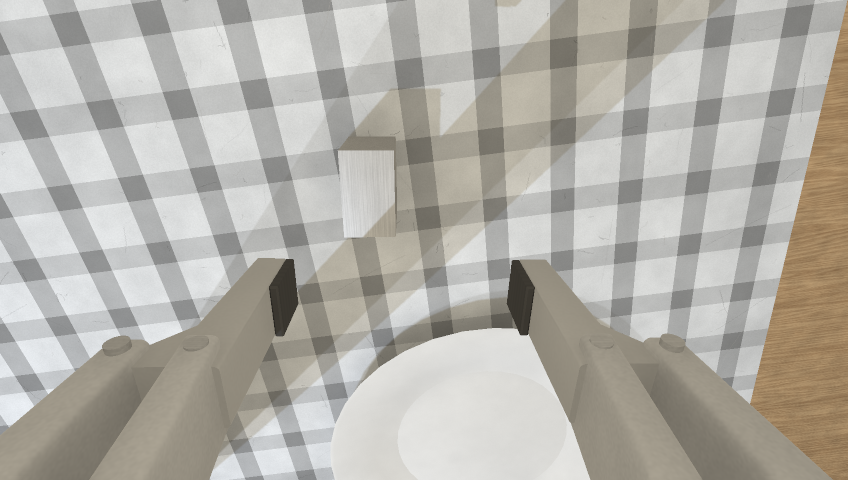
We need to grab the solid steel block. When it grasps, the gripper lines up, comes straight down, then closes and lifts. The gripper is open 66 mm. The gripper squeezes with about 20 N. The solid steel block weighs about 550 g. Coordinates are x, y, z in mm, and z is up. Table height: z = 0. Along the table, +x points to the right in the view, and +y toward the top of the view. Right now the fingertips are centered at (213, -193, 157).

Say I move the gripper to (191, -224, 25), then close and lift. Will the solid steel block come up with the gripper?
Yes.

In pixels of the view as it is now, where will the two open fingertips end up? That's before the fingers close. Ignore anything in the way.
(317, 225) and (422, 226)

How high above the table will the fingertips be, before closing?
25 mm

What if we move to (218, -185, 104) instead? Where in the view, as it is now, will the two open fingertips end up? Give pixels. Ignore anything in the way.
(334, 201) and (491, 203)

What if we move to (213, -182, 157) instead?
(292, 247) and (511, 249)
